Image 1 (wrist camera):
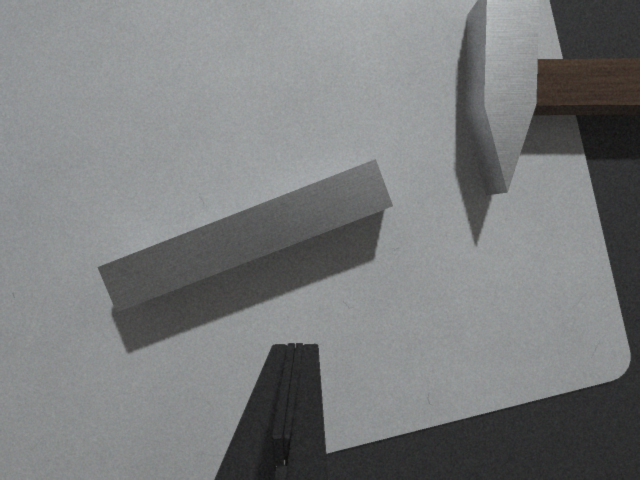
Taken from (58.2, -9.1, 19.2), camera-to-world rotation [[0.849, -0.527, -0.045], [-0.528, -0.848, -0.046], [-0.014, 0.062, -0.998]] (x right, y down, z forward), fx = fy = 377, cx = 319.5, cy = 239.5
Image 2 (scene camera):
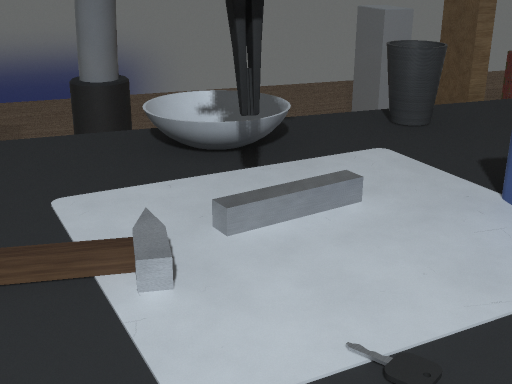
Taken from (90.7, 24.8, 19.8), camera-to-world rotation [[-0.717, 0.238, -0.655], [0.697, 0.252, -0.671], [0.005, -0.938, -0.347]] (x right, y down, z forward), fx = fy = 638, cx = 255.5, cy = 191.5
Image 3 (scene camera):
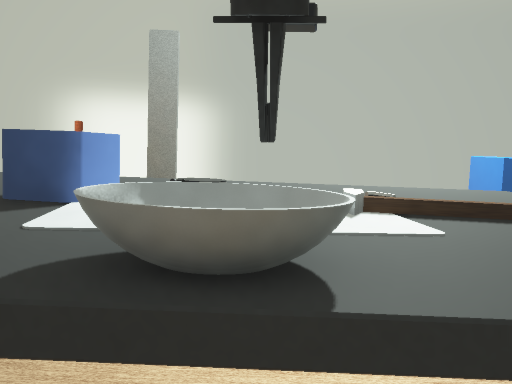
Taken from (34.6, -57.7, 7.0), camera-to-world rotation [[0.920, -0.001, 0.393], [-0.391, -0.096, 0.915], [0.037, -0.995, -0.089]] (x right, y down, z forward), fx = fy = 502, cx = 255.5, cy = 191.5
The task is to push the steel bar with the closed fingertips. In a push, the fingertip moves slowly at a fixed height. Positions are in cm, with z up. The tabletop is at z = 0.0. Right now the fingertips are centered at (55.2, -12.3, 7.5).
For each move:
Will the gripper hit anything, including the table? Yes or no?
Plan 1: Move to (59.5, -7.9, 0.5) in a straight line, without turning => Yes
